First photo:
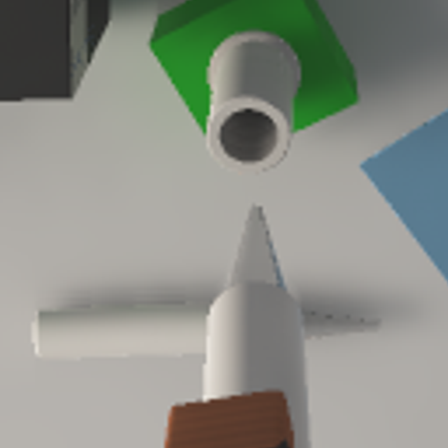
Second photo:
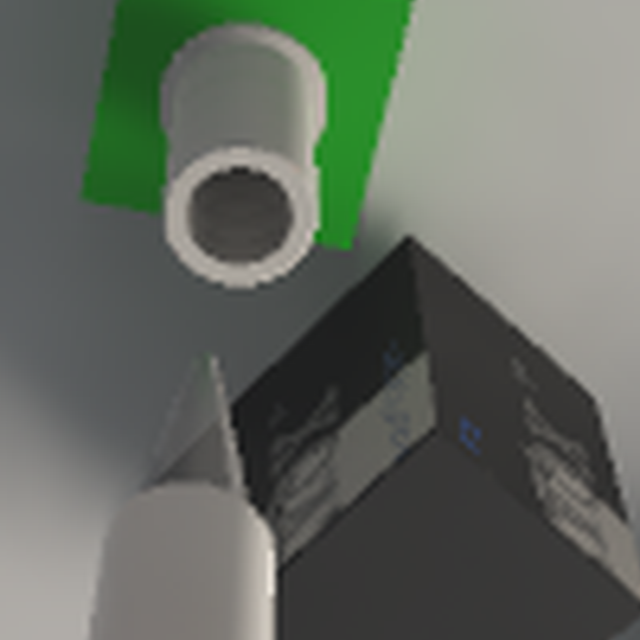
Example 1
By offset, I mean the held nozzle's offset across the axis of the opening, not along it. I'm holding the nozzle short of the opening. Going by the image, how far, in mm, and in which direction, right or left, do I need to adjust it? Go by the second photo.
3.0 mm, right
